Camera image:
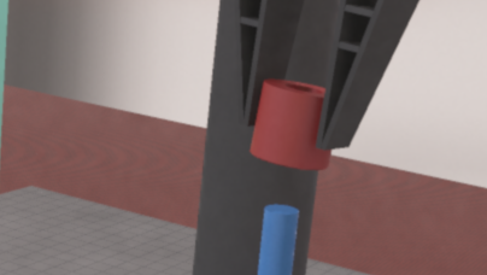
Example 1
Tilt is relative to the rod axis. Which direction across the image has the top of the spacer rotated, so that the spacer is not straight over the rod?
Right
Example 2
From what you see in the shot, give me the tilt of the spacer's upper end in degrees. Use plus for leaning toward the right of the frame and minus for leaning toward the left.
5°
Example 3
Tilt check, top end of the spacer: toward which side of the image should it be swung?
Left
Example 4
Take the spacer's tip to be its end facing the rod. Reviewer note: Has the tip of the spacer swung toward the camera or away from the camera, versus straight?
The tip has swung 2° toward the camera.
